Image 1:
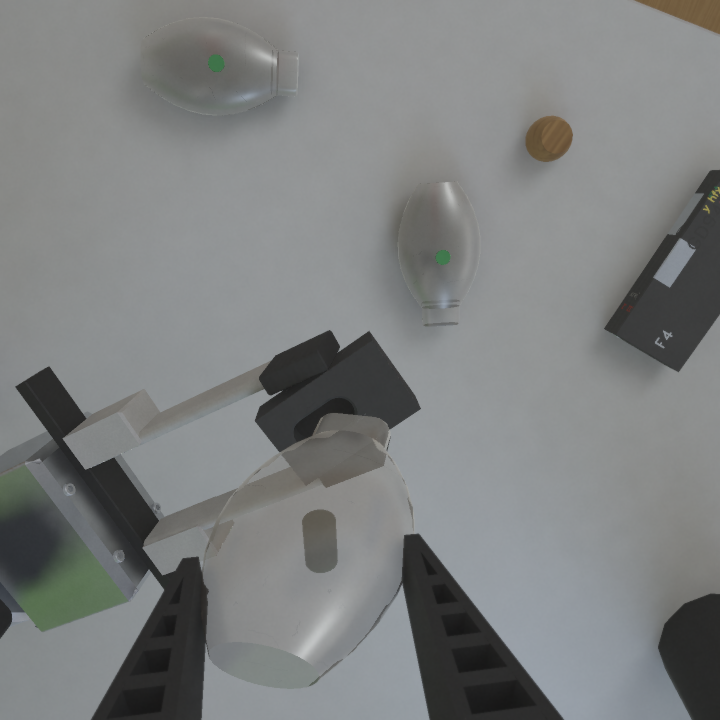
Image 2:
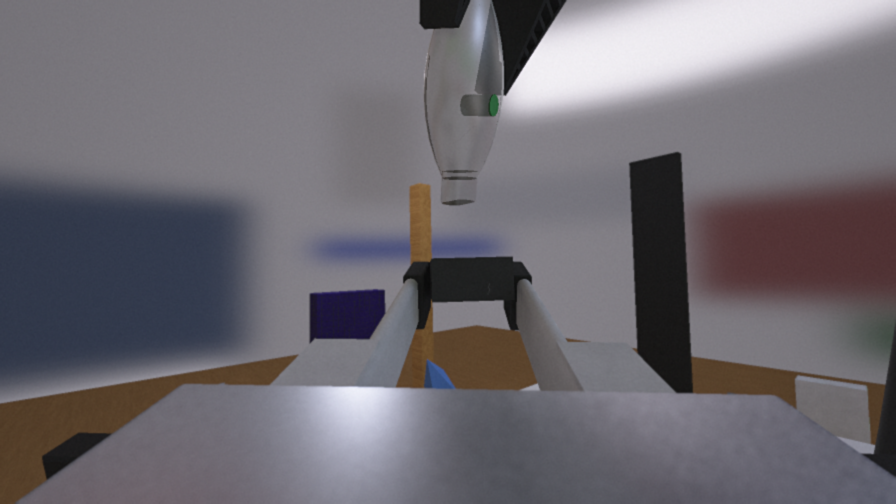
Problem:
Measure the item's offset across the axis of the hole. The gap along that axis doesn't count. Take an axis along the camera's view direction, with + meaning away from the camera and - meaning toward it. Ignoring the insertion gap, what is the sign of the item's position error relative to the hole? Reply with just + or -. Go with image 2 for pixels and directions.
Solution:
+

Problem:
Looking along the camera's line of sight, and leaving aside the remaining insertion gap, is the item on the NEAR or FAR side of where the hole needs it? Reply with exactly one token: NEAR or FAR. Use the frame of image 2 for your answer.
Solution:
FAR

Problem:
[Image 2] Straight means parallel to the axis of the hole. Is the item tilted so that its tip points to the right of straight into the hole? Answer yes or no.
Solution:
no

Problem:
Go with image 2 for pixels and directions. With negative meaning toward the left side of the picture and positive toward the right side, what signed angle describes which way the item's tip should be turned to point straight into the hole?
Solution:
+6°

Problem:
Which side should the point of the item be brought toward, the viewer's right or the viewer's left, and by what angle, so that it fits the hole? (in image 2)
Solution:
The viewer's right, 6°

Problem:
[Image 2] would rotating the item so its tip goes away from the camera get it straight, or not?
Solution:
no

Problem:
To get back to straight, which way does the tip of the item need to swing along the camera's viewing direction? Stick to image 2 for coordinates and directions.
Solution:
Toward the camera

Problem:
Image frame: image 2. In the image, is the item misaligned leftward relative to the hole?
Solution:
Yes

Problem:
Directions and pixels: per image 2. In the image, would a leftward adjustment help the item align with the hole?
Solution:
No
